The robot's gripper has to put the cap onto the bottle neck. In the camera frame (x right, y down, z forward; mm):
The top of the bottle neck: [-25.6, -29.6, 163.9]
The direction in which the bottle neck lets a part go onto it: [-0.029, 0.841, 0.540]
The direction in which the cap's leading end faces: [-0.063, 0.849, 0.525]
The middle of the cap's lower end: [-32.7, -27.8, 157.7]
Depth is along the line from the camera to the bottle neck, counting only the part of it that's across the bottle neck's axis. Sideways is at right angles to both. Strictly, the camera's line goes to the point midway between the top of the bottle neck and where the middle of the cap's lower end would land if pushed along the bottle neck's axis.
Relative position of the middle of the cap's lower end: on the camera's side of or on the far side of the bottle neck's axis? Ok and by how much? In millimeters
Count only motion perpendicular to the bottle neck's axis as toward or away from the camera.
5 mm to the camera's side
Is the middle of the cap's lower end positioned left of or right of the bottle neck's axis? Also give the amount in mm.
8 mm left
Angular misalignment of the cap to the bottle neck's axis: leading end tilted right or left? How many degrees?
2.1° left
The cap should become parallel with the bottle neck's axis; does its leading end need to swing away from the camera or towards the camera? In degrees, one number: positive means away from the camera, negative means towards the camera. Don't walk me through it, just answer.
0.7
